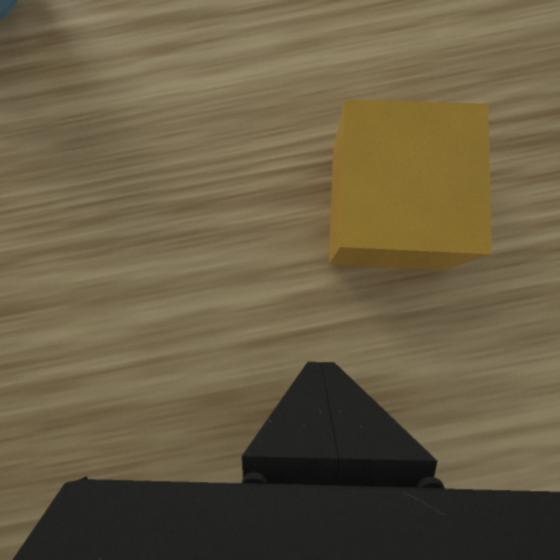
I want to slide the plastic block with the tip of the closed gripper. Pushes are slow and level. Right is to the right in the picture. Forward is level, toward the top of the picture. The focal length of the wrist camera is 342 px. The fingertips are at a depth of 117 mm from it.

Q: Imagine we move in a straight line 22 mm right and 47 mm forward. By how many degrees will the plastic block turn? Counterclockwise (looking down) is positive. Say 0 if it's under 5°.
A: 0

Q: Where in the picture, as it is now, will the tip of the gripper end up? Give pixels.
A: [378, 240]
